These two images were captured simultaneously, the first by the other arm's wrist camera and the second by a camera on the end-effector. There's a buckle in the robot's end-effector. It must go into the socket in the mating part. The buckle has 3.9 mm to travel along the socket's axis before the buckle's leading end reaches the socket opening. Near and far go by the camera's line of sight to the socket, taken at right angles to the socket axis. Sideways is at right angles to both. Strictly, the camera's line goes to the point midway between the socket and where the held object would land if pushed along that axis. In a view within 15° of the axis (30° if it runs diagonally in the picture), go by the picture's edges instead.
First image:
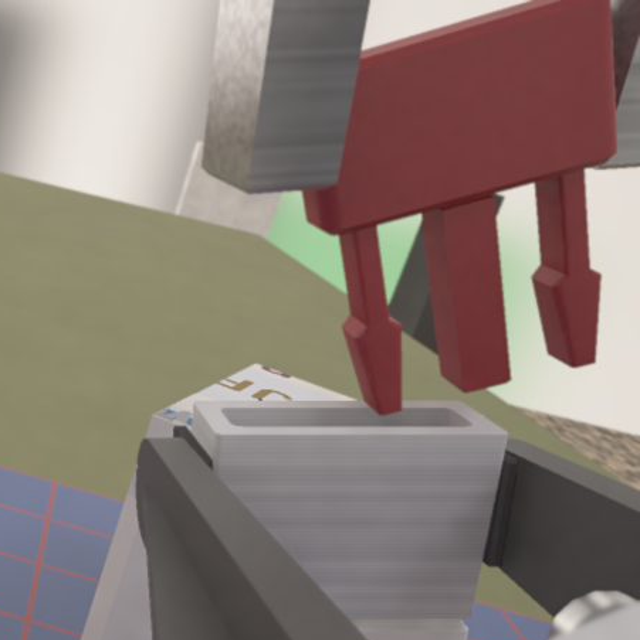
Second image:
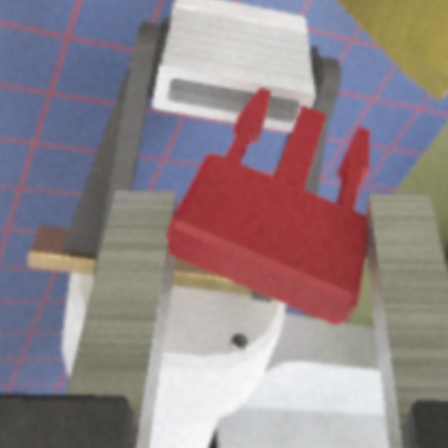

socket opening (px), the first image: (343, 416)
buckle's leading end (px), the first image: (475, 381)
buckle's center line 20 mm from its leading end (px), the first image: (459, 232)
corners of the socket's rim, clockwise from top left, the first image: (218, 407), (449, 407), (476, 426), (232, 426)
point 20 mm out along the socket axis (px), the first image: (366, 260)
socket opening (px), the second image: (234, 101)
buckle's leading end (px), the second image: (310, 117)
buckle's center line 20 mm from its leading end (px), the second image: (290, 179)
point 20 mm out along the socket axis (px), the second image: (231, 164)
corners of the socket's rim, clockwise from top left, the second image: (170, 77), (301, 101), (293, 123), (165, 100)
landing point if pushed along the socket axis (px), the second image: (309, 106)
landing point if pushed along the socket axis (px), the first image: (470, 410)
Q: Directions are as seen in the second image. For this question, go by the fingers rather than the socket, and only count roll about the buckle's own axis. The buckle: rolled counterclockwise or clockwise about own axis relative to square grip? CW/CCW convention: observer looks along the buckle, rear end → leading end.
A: clockwise
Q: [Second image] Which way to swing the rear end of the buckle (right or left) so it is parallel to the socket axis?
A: right
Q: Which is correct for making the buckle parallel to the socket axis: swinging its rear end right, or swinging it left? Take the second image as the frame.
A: right
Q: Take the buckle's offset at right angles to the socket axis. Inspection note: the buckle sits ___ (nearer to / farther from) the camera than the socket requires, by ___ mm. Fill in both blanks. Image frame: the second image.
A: Farther from, 2.5 mm
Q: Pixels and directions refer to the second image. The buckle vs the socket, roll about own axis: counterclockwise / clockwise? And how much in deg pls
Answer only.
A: clockwise, 2 degrees
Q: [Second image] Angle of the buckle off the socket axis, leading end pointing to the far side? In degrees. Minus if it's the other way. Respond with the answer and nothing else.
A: 3
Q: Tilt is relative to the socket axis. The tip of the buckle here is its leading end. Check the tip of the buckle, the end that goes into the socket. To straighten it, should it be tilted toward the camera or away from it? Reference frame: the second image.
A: Toward the camera
